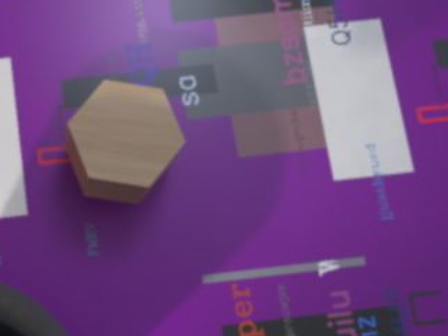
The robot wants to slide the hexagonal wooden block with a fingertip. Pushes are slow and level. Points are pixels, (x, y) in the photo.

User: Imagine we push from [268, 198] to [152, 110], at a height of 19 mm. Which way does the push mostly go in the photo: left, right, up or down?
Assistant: left

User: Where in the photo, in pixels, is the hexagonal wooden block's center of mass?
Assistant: [121, 144]

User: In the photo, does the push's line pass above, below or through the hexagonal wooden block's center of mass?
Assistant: Above it

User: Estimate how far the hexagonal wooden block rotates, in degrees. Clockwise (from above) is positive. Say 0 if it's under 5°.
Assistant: -35
